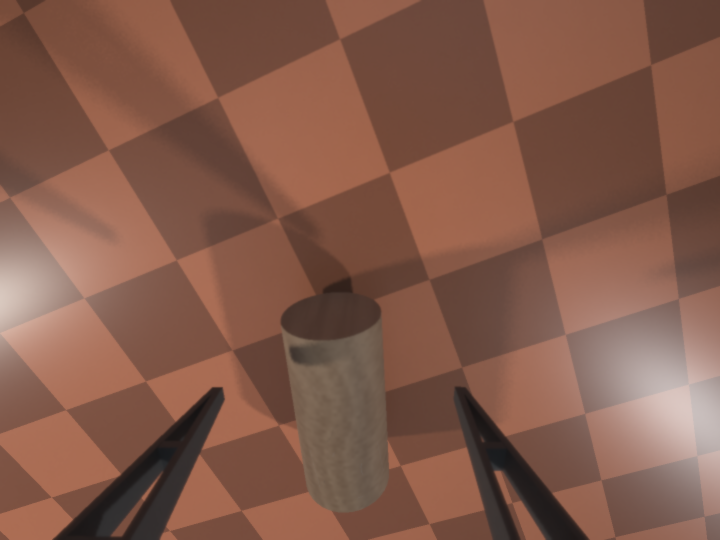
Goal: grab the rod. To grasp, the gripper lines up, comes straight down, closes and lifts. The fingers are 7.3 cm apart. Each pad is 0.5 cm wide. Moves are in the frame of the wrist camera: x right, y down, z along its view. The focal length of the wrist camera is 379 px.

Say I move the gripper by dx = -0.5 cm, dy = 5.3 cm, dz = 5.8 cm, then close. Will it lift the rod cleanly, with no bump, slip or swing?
No

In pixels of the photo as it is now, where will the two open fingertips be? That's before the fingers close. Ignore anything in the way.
(256, 465) and (411, 465)

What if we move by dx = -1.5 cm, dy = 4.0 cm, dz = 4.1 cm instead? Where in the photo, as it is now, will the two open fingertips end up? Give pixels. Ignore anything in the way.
(222, 456) and (394, 457)

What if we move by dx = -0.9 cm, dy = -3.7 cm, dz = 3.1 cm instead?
(229, 275) and (412, 274)

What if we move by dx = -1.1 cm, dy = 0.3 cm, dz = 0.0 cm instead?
(189, 404) and (419, 404)

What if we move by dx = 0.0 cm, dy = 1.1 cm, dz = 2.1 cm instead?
(243, 405) and (440, 405)

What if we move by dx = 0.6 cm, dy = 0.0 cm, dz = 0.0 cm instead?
(243, 393) and (474, 393)

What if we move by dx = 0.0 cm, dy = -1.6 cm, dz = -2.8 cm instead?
(182, 365) and (483, 364)

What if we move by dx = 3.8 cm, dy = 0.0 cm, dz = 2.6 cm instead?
(346, 372) and (536, 371)
